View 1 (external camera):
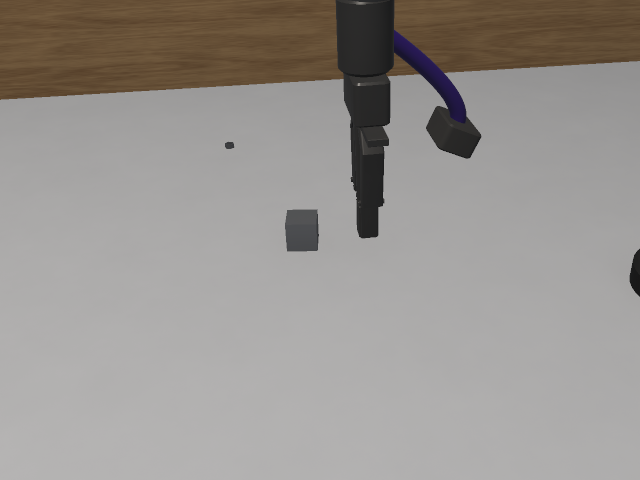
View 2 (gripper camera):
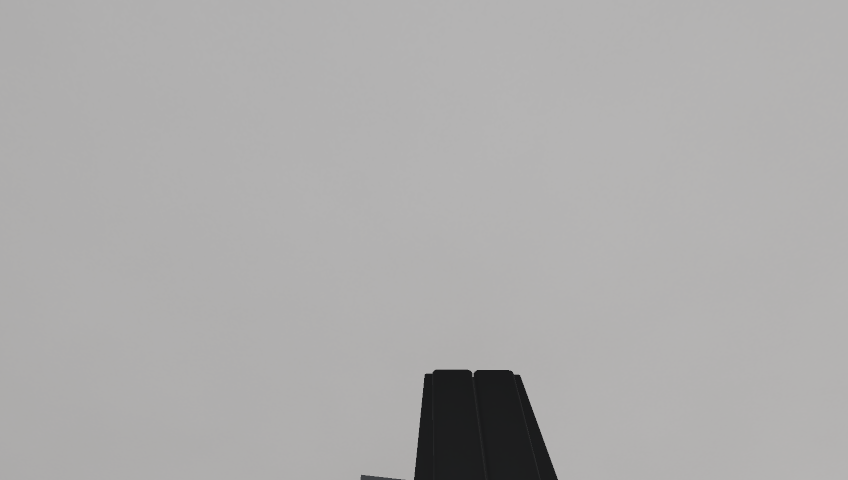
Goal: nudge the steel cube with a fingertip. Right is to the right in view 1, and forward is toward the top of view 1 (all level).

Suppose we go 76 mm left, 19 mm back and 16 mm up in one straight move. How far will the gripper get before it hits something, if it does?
About 38 mm
